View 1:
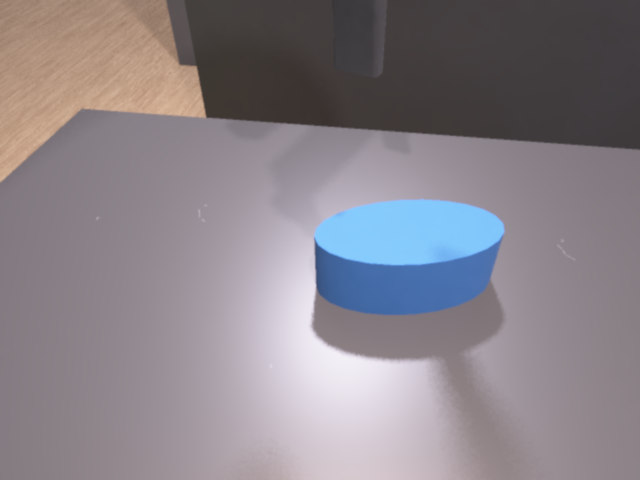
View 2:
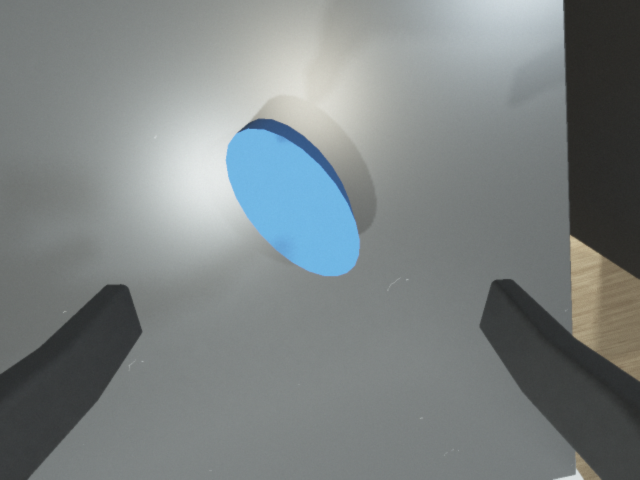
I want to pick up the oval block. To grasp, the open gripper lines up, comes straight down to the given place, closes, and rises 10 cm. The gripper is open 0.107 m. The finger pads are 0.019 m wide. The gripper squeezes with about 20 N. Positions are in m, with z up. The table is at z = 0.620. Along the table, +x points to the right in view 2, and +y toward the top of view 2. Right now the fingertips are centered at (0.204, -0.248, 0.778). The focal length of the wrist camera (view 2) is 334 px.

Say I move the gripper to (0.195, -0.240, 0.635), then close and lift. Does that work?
Yes
